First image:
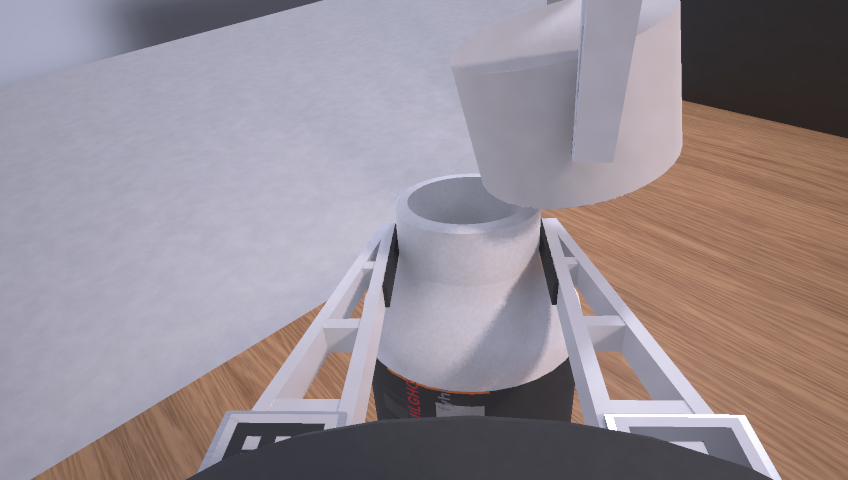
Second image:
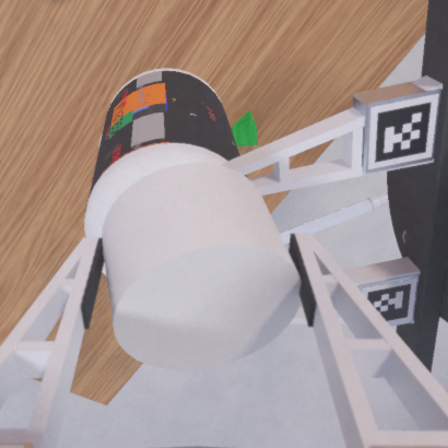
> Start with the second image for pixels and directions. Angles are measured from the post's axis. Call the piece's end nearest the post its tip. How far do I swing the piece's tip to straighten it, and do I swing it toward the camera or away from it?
13°, away from the camera
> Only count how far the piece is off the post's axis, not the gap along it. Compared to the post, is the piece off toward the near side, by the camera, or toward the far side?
Toward the near side, 21 mm.
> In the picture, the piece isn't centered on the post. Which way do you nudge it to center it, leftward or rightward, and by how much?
Leftward, 3 mm
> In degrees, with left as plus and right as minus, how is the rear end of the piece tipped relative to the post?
-8°
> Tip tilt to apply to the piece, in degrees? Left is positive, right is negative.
-8°
